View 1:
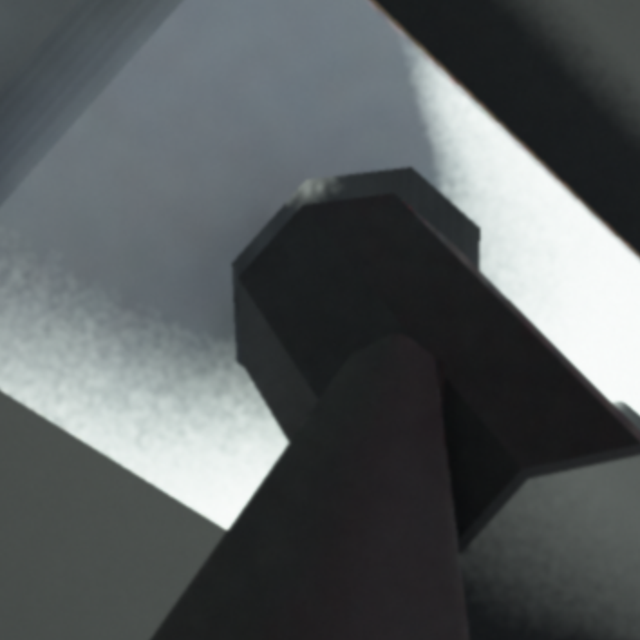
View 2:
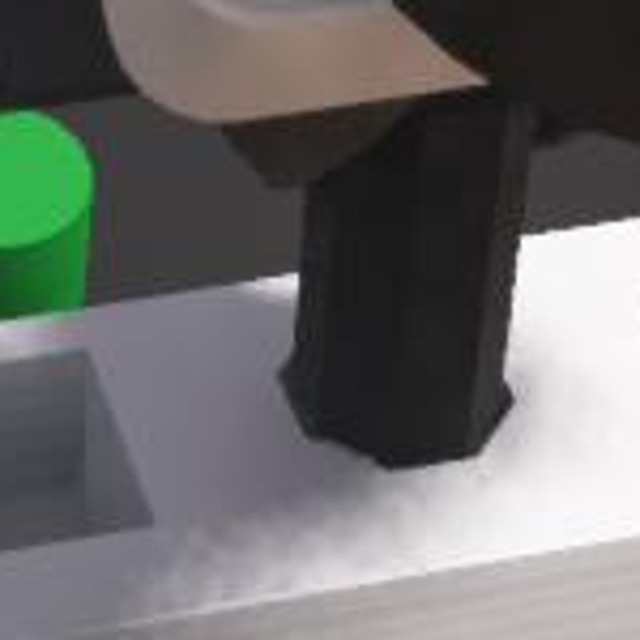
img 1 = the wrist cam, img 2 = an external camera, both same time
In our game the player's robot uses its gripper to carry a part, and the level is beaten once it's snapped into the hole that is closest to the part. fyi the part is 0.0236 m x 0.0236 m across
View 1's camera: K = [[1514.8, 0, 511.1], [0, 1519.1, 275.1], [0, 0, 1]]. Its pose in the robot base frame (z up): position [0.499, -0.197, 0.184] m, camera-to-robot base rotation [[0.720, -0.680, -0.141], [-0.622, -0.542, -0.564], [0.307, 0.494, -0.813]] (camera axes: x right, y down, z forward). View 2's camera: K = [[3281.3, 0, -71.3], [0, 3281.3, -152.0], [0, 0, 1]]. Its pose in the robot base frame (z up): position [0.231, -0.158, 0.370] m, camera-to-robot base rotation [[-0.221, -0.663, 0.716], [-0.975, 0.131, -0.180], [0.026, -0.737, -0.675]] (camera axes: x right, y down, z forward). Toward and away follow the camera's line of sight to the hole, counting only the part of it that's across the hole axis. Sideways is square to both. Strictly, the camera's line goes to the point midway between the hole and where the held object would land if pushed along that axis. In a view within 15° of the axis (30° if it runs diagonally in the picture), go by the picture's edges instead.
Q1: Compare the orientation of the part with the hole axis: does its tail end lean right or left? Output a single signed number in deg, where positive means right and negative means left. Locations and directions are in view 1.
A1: +0.2
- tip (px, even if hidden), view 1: x=348, y=301
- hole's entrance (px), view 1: x=360, y=294
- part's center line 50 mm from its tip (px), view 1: x=553, y=562
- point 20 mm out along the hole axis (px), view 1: x=429, y=379
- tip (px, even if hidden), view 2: x=394, y=394
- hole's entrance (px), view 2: x=395, y=387
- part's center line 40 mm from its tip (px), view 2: x=420, y=142
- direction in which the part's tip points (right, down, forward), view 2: [0.01, 0.83, 0.56]
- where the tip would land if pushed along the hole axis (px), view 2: x=394, y=396
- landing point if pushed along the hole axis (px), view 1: x=347, y=300
